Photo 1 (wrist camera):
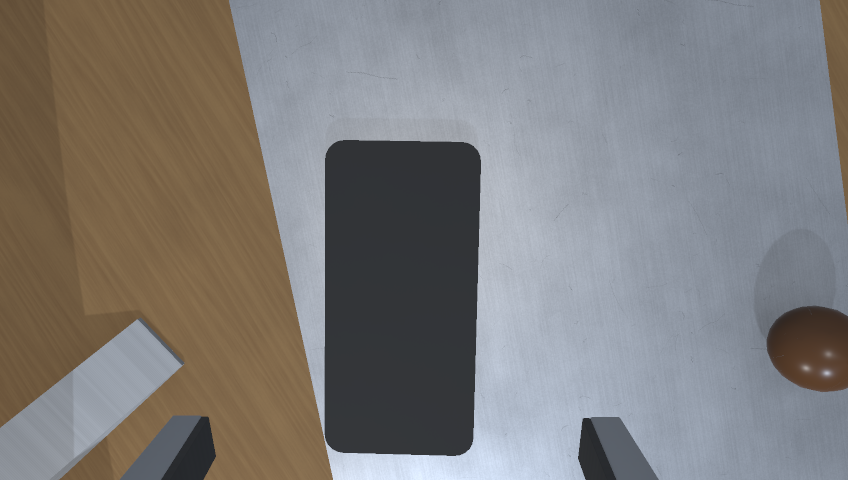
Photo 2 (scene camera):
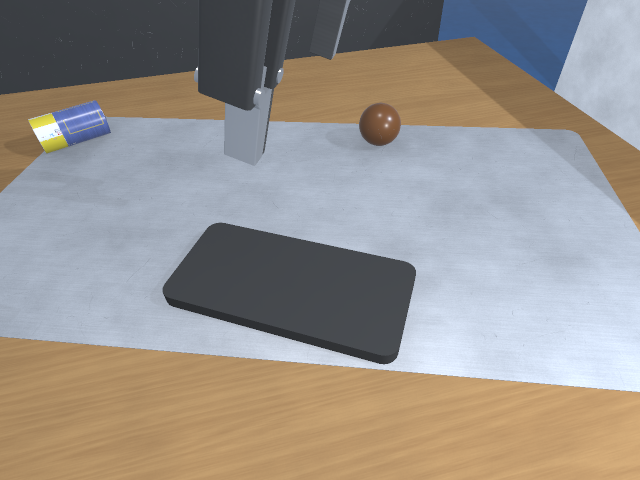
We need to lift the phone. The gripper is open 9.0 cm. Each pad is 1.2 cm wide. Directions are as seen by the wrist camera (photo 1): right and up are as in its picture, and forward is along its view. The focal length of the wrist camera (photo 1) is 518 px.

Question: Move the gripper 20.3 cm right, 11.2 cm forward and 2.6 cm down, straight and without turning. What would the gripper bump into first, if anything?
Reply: Nothing

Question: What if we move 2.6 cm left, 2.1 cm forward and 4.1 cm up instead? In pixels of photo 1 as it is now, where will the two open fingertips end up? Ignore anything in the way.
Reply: (151, 265) and (464, 265)

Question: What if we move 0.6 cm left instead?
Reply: (189, 435) and (555, 437)

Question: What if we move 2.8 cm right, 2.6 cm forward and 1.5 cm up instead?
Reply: (343, 352) and (647, 353)

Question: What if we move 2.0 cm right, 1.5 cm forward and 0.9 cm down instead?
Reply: (309, 446) and (637, 448)

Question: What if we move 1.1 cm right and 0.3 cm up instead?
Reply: (256, 423) and (623, 424)

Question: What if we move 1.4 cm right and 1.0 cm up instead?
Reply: (269, 394) and (637, 395)

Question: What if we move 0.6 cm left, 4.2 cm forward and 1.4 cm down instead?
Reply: (246, 428) and (520, 430)
